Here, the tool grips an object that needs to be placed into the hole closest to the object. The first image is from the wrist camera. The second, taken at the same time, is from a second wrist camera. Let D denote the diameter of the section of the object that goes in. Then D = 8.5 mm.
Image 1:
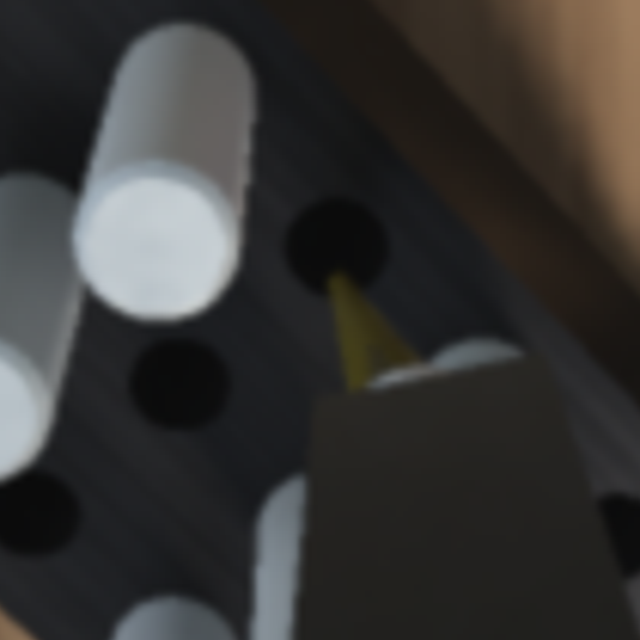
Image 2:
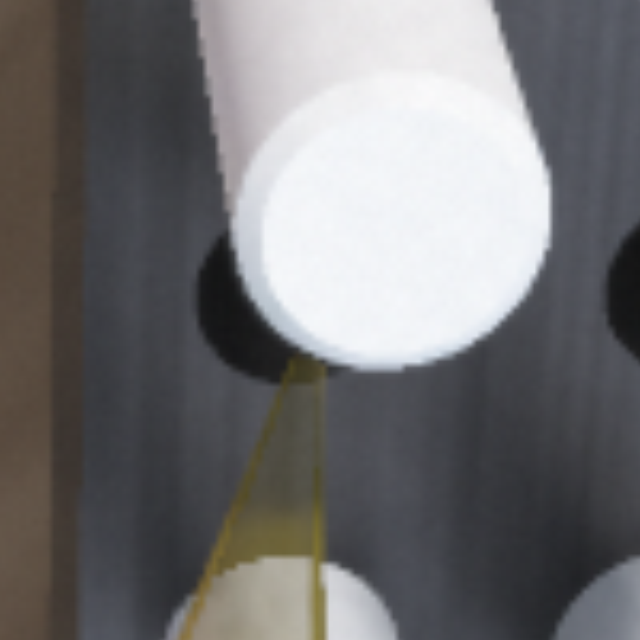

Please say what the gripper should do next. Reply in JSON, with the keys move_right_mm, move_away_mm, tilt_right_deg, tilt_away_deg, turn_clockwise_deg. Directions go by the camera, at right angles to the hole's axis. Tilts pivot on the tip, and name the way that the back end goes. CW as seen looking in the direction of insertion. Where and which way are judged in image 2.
{"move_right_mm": 0.1, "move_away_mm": 0.1, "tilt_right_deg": 9, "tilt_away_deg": 3, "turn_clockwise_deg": 0}

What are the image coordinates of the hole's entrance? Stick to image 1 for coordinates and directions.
(336, 248)

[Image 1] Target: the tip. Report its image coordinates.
(339, 283)

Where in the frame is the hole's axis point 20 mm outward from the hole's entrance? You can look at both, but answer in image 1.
(337, 331)

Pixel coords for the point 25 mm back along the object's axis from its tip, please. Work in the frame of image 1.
(381, 369)

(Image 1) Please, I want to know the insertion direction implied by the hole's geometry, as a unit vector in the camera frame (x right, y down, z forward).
[0.03, -0.45, 0.89]

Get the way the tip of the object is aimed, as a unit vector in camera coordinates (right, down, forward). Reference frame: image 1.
[-0.10, -0.36, 0.93]

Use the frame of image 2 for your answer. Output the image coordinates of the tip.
(305, 370)

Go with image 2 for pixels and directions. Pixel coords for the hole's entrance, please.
(293, 294)

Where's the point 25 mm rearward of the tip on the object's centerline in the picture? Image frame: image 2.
(259, 610)

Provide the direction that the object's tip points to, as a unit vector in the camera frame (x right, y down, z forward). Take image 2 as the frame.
[0.18, -0.55, 0.81]

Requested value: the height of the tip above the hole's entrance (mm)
9.0 mm

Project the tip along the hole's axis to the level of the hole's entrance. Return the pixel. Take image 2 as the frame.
(290, 292)

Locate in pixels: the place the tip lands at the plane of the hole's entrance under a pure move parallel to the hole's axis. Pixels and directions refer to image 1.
(338, 247)
